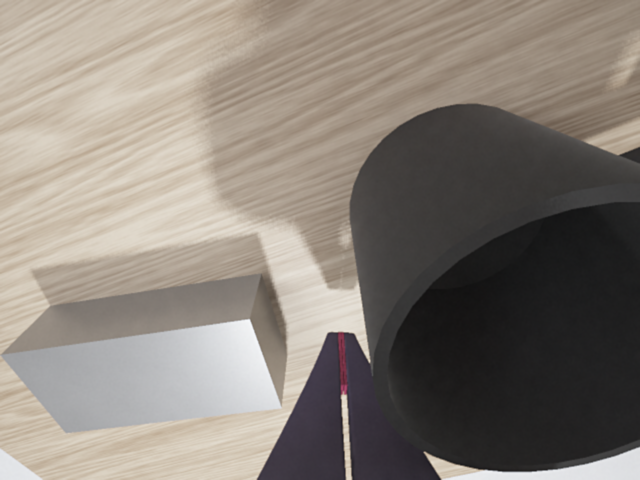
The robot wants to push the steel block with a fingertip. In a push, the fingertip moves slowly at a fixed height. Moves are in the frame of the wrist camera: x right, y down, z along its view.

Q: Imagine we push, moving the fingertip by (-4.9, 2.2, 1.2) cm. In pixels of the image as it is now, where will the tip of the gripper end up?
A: (240, 373)

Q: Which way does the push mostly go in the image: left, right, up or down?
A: left

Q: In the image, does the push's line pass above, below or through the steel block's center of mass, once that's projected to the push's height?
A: Below it

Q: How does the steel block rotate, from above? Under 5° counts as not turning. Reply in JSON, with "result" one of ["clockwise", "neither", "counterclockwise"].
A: {"result": "clockwise"}

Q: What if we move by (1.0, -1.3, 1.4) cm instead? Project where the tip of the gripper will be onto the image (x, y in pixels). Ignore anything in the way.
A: (358, 303)
